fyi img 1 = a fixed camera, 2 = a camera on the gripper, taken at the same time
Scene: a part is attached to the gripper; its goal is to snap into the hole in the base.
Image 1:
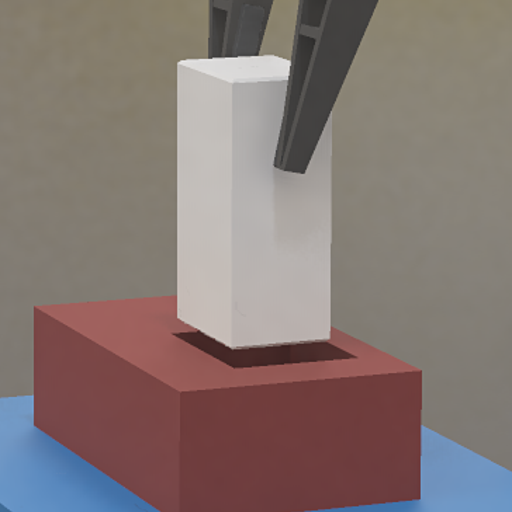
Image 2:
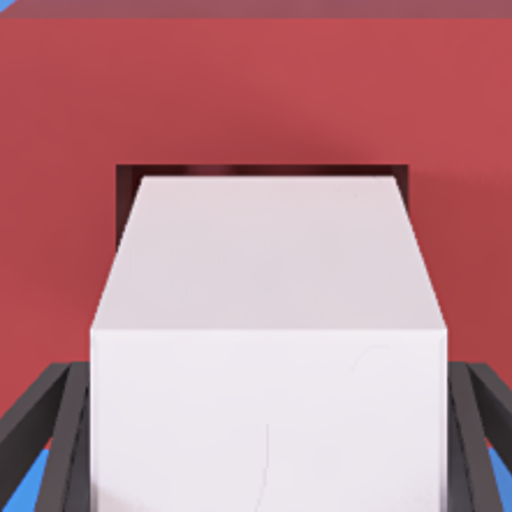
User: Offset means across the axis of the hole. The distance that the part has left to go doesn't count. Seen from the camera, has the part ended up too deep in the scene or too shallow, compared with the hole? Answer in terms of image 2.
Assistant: Too shallow
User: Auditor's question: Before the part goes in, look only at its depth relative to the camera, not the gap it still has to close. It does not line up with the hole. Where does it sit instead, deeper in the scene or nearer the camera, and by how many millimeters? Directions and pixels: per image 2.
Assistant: Nearer the camera, 1.8 mm
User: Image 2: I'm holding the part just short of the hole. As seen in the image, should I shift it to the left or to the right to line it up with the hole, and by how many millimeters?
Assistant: To the left, 0.7 mm
